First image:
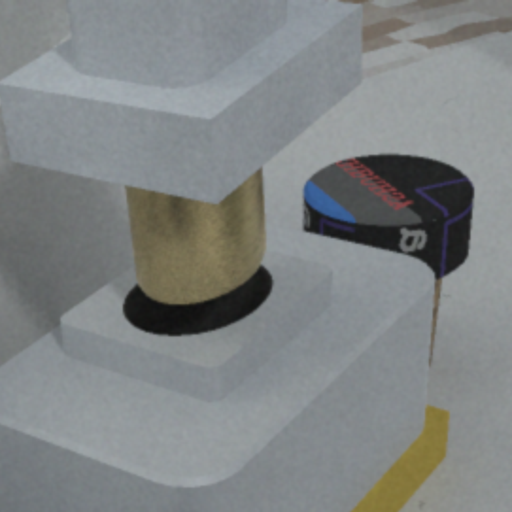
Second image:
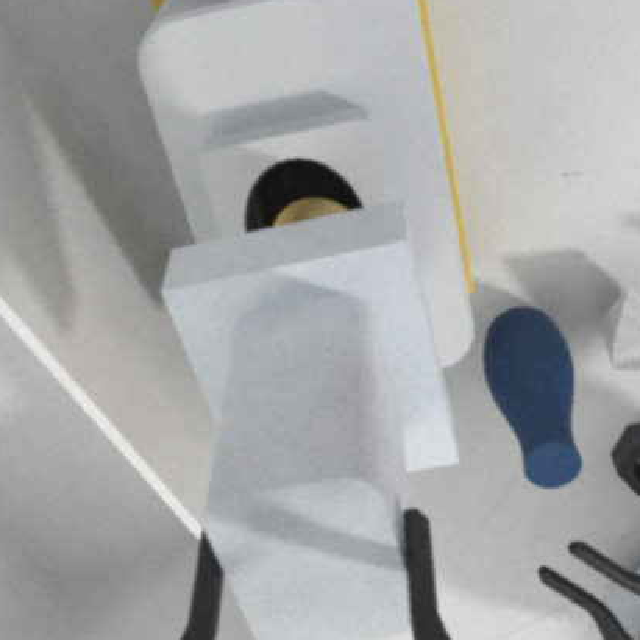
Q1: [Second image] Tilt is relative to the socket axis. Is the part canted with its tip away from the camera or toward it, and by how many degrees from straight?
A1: Tip toward the camera, 4°
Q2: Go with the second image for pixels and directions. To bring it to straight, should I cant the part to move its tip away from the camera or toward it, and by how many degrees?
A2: Tip away from the camera, 4°
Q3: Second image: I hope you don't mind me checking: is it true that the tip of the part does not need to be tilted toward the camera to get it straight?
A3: Yes
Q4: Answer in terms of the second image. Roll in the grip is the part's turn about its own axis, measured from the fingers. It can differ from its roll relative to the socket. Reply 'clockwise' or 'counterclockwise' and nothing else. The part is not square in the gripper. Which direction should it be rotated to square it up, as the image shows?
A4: clockwise
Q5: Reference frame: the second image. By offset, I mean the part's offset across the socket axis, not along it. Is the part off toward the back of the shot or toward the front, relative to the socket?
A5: Toward the back
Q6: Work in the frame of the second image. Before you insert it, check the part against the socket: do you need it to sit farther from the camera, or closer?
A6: Closer
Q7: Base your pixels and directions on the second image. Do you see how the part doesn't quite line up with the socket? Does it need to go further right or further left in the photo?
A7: It needs to go further left.
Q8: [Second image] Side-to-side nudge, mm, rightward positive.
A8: -3.4 mm
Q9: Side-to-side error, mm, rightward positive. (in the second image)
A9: 3.4 mm
